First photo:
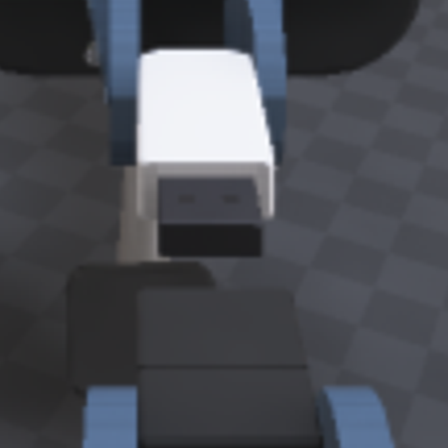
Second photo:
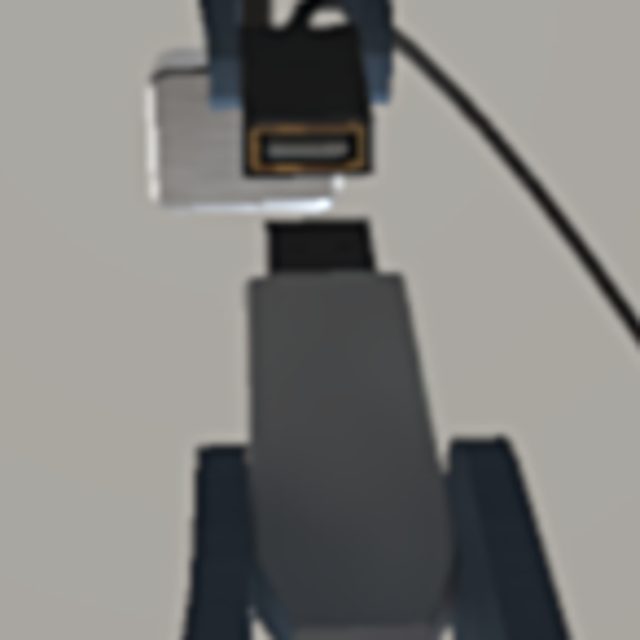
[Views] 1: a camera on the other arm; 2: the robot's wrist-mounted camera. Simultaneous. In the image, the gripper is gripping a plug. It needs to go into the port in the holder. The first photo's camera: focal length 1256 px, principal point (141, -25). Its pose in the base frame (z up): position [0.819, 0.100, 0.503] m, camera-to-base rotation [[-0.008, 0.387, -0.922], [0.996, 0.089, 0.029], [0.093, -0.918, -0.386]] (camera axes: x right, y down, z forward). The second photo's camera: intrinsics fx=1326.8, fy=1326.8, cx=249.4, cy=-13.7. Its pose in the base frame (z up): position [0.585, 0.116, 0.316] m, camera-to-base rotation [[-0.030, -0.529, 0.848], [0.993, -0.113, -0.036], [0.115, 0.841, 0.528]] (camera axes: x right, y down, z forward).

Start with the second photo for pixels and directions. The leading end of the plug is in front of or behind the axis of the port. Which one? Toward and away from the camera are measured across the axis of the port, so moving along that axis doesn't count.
Behind

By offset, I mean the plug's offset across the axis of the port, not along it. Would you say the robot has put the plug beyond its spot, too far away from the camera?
Yes

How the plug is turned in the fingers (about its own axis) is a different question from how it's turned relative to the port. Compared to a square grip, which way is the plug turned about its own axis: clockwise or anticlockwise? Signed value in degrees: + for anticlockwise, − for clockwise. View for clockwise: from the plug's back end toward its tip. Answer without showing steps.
0

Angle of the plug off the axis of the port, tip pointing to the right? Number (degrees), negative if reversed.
0
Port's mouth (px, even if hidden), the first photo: (214, 325)
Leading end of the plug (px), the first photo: (210, 240)
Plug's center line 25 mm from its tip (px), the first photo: (201, 144)
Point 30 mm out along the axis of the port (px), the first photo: (201, 191)
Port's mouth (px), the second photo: (308, 148)
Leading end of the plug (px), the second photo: (316, 232)
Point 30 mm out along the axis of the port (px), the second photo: (325, 315)
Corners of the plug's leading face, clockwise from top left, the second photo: (263, 217), (370, 214), (369, 246), (264, 249)
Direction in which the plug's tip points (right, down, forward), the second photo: [-0.02, -0.46, 0.89]
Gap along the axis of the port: 13 mm
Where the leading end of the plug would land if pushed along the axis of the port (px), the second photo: (310, 167)
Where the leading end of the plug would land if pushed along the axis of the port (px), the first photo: (217, 301)
